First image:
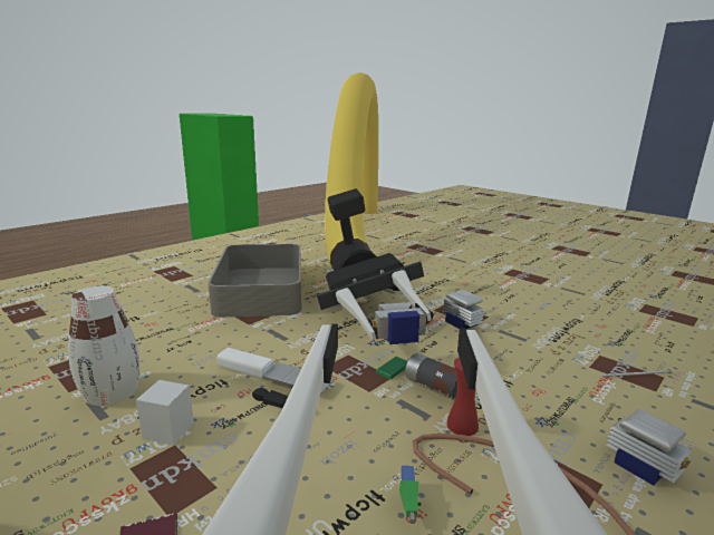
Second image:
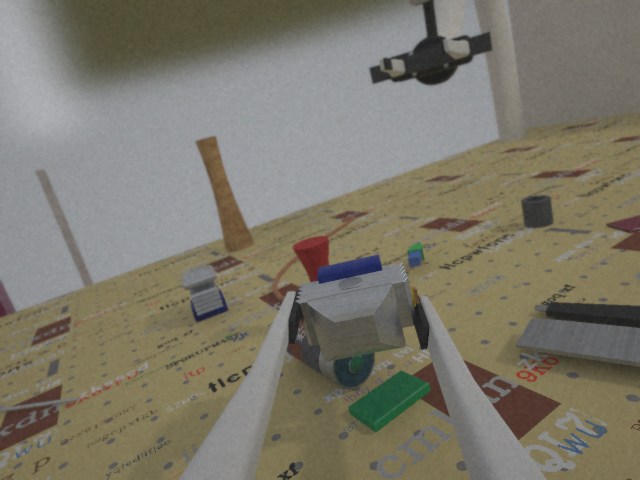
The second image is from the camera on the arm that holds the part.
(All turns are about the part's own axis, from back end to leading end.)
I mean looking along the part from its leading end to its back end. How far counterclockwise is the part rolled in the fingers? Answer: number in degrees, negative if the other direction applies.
-15
